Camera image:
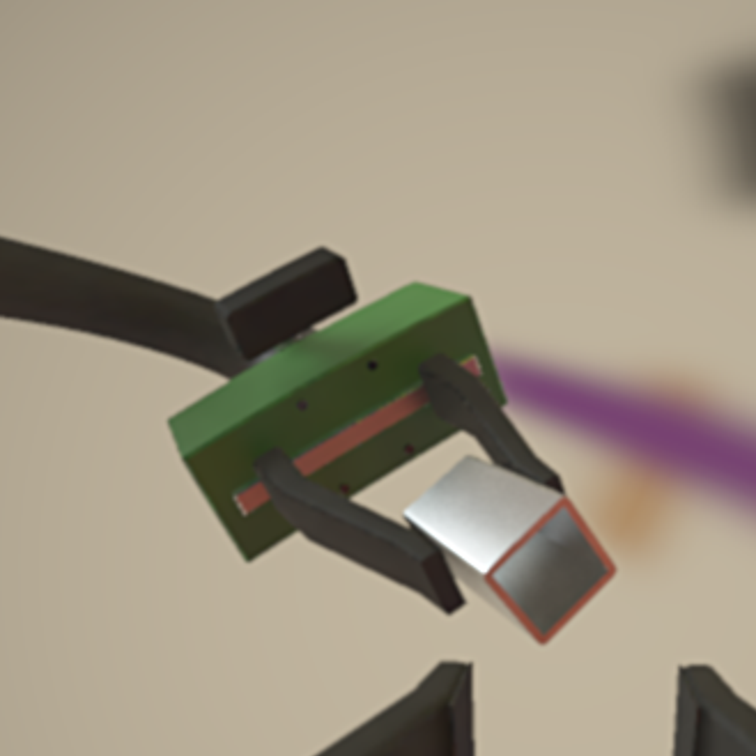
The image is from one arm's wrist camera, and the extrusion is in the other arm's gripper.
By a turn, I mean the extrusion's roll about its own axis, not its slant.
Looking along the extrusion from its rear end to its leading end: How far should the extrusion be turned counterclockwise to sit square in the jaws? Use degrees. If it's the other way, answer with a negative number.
12
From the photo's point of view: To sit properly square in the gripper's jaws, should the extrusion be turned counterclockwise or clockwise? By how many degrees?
12° clockwise
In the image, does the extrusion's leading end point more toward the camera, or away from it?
Toward
